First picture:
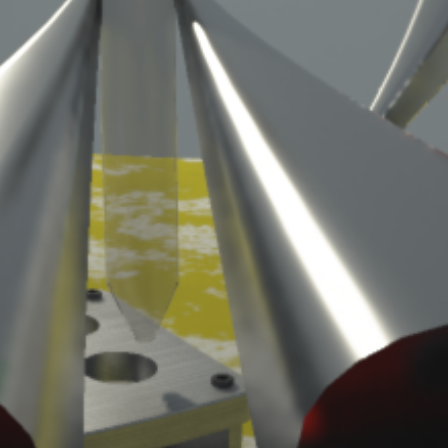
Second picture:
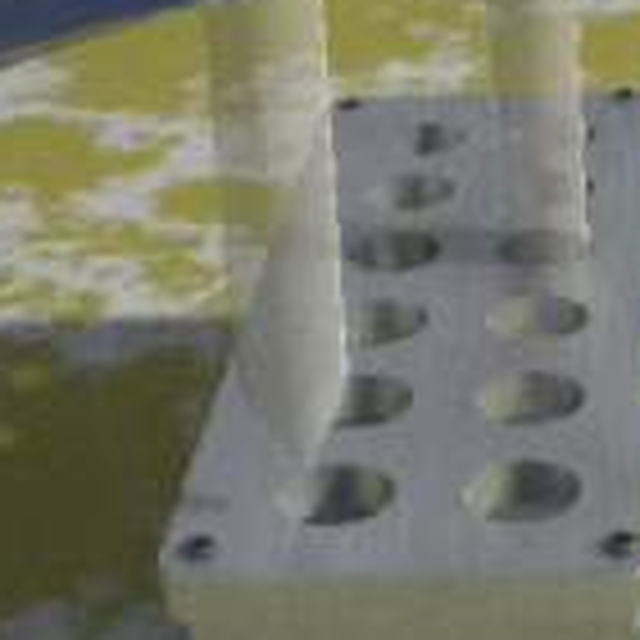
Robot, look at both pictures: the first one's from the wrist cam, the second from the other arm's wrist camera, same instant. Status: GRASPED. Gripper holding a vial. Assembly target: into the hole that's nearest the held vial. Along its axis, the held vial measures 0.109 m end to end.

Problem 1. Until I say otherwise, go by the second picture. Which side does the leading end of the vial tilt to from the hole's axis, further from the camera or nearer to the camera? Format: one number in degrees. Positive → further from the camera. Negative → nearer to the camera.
-1

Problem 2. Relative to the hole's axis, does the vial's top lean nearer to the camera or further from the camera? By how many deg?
1 degree further

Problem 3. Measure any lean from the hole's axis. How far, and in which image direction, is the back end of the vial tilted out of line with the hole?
2° to the right

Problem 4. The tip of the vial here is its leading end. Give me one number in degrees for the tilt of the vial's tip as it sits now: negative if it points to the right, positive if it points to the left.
+2°

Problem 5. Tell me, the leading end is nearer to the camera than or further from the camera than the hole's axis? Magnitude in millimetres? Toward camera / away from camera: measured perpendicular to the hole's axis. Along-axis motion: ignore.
3 mm nearer

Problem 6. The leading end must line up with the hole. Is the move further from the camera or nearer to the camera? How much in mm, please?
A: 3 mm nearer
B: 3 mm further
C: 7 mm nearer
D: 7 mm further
B
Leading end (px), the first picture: (144, 339)
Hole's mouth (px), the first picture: (118, 367)
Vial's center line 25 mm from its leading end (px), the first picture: (140, 217)
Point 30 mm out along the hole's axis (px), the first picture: (118, 225)
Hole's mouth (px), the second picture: (337, 493)
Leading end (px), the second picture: (299, 463)
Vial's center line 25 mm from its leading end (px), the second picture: (284, 283)
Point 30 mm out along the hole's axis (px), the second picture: (313, 285)
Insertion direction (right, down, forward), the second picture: [0.08, 0.83, 0.55]
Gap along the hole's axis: 7 mm
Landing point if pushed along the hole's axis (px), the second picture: (305, 509)
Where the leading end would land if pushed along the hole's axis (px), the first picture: (144, 370)
